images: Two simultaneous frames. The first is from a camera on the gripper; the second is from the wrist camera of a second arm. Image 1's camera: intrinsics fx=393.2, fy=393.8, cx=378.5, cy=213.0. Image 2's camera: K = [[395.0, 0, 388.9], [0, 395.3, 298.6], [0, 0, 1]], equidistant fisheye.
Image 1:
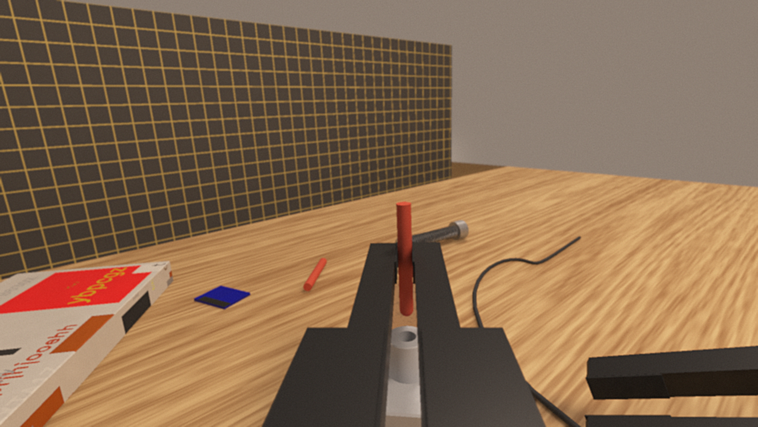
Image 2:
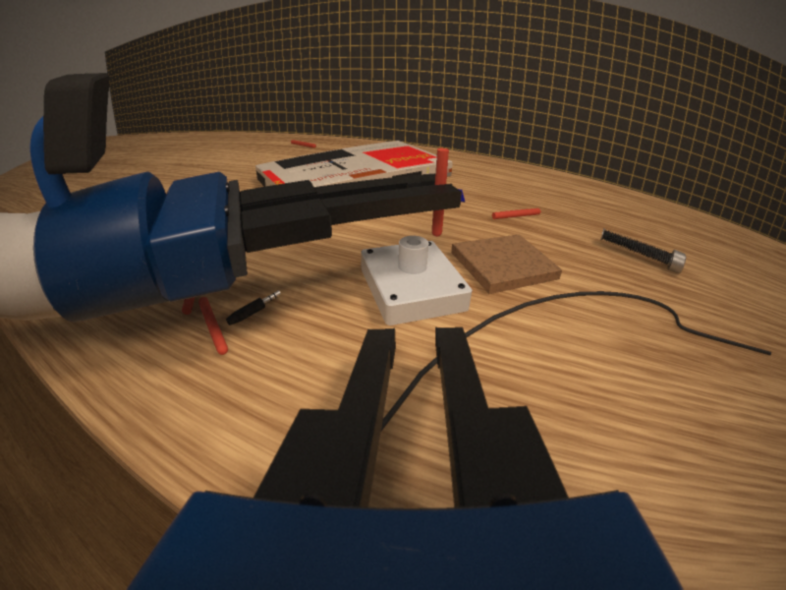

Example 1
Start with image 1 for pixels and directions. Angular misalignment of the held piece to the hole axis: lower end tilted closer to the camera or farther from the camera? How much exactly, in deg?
0°
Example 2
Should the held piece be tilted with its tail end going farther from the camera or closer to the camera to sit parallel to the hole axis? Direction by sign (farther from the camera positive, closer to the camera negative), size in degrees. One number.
0
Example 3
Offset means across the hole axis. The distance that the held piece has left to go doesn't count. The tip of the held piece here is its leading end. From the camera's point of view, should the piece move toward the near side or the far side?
Toward the near side.
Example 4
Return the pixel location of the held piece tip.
(406, 315)
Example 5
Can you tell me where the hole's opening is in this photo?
(406, 336)
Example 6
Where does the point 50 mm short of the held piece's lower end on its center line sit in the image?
(403, 212)
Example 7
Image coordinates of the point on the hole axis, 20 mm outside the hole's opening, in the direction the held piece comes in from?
(405, 294)
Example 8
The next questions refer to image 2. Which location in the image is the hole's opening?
(413, 242)
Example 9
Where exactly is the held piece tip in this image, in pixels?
(436, 236)
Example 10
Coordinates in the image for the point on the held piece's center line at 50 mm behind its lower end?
(442, 156)
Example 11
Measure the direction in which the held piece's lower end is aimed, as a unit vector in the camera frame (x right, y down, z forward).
[-0.01, 0.81, 0.59]
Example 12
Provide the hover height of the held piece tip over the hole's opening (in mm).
2 mm
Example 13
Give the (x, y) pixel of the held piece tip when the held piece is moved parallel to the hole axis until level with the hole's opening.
(436, 238)
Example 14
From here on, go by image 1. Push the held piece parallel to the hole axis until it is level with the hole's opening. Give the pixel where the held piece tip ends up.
(406, 318)
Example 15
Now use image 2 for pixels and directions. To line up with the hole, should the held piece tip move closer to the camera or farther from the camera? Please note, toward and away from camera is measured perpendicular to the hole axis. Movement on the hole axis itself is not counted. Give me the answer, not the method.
closer
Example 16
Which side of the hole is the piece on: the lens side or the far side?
the far side
